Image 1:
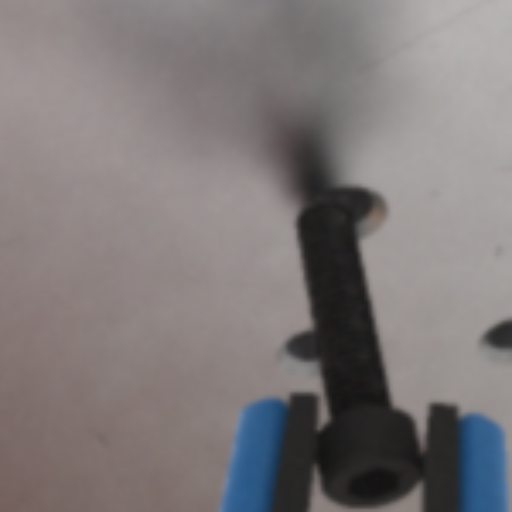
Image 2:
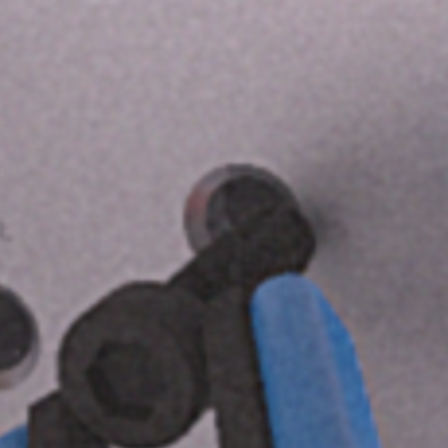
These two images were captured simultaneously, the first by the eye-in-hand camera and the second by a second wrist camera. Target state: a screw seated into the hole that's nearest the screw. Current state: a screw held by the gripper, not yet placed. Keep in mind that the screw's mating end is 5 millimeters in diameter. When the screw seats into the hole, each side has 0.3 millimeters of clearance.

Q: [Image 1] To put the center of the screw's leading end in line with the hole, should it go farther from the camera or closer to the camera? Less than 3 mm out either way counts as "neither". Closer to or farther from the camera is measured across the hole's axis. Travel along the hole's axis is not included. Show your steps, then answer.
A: Image 1: leading end at (323, 218), hole at (343, 216)
Image 2: leading end at (277, 240), hole at (243, 225)
Let g be the gap along the axis, d the offset away from image 1's camera, and s the offset to the right in image 1
s ≈ -1.7 mm
In image 1 it looks -0.1 mm out along the axis: 0.77 g + 0.64 d + 0.01 s = -0.1
In image 2 it looks 2.0 mm across the axis (down is positive): -1.0 d - 0.03 s = 2.0
Solving: g = 1.5 mm, d = -1.9 mm
So: neither

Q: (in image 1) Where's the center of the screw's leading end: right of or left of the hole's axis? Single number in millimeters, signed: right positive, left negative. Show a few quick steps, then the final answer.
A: Leading end at (323, 218), hole at (343, 216)
Gap along the axis ≈ 1.5 mm
Pushed straight in, it lands at (321, 205)
Its miss has a component of 19.9 px left
Scale that way ≈ 11.81 px/mm
Offset = 19.9 / 11.81 = 1.7 mm
So: -1.7
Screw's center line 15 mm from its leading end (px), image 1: (352, 366)
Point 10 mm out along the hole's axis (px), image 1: (362, 309)
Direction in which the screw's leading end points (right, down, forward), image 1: [-0.18, -0.69, 0.70]
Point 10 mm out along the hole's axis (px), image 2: (189, 271)
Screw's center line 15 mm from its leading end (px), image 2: (195, 316)
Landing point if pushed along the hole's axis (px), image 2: (284, 234)
